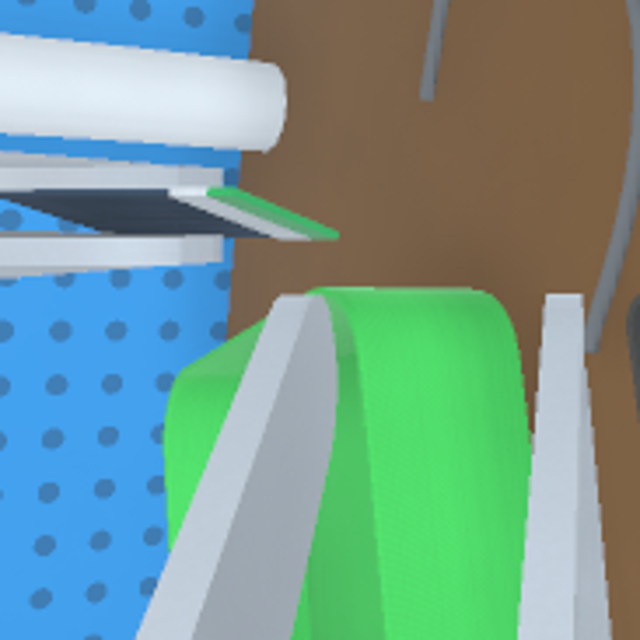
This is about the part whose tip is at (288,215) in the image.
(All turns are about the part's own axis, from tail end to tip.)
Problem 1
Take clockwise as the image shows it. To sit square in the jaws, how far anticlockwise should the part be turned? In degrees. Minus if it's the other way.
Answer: 15.7
